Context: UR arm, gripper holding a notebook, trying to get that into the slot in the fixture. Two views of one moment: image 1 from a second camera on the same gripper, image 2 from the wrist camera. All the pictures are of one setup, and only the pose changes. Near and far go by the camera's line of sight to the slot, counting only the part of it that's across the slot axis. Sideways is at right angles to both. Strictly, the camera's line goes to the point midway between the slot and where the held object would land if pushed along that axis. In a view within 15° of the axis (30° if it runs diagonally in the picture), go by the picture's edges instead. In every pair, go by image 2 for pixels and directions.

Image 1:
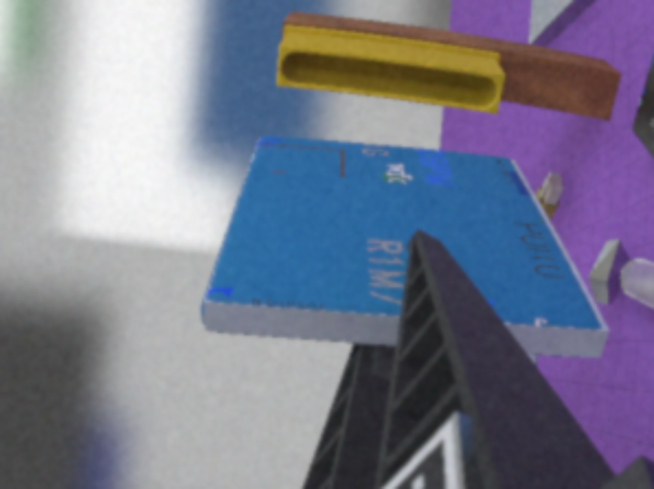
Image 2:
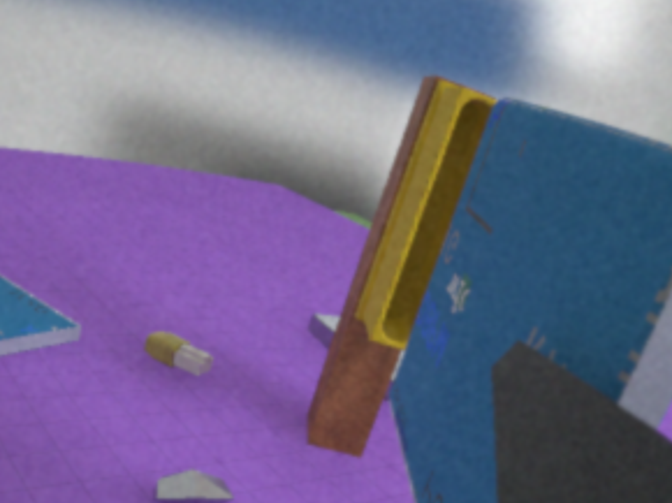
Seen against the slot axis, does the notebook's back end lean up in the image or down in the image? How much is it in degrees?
down, 3°
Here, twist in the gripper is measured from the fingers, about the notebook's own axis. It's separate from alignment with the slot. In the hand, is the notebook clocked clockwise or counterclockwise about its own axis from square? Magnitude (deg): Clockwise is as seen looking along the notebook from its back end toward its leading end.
counterclockwise, 25°
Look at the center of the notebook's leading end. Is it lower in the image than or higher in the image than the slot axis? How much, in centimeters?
higher, 0.35 cm
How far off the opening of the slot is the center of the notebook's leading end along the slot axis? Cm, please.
Hard to tell at this size: about 6.10 to 8.70 cm. A closer look would settle it.

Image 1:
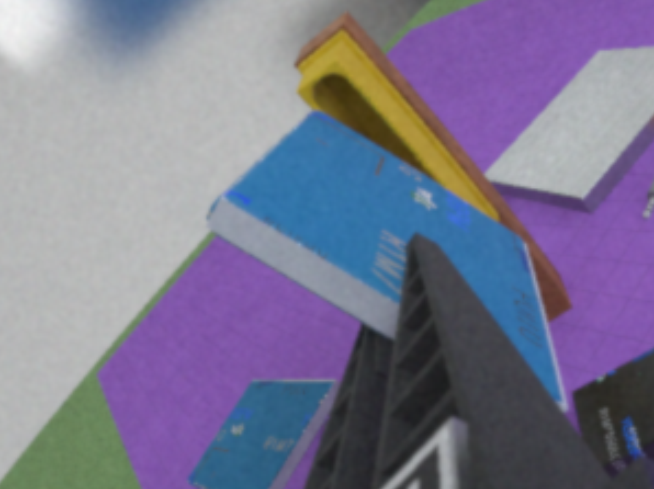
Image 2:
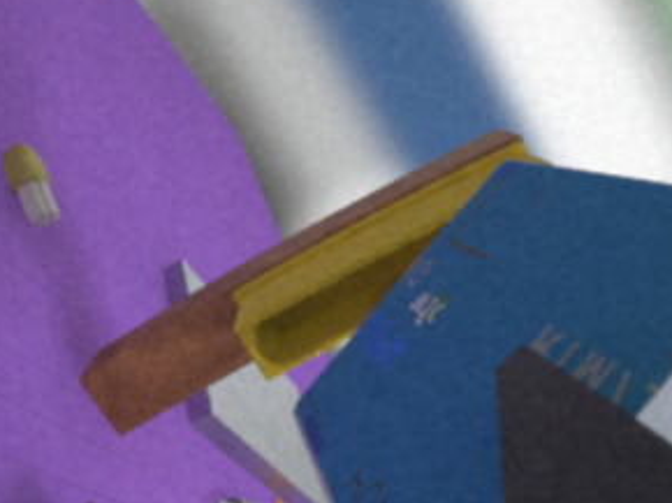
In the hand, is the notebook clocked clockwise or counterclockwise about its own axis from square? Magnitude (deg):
0°
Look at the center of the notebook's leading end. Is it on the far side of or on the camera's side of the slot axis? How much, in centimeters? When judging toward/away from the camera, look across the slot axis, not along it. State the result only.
far side, 0.27 cm
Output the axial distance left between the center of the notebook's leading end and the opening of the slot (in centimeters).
0.70 cm

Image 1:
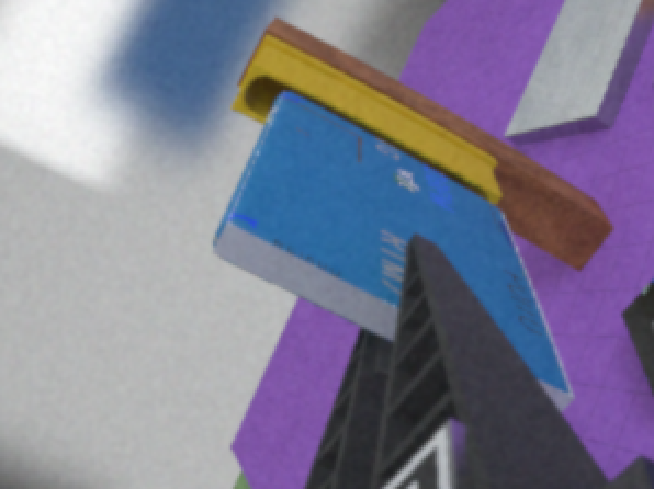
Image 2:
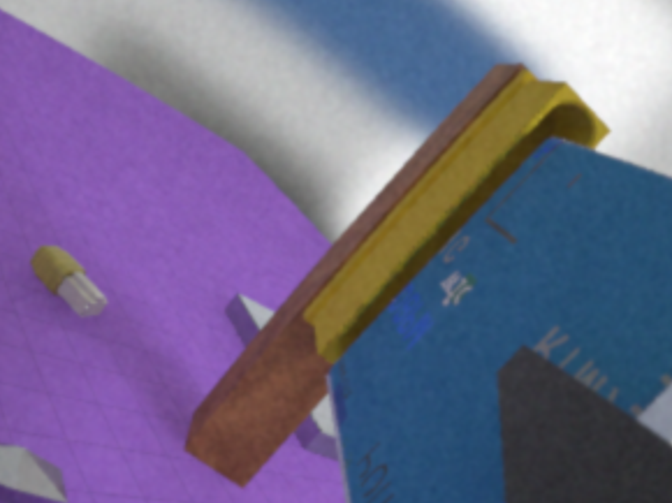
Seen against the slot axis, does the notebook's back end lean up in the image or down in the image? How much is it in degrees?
down, 1°
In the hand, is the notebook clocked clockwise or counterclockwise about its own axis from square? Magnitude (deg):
0°
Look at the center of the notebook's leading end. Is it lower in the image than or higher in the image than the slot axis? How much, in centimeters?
lower, 0.66 cm
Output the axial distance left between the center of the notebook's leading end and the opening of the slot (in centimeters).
0.05 cm
